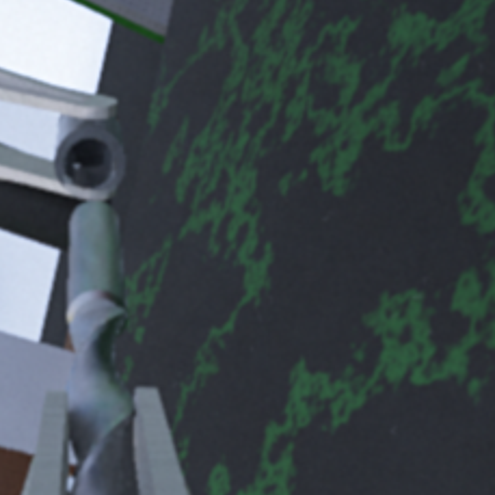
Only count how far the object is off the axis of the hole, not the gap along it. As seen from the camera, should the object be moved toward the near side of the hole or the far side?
near

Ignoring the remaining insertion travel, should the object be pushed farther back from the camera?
No.
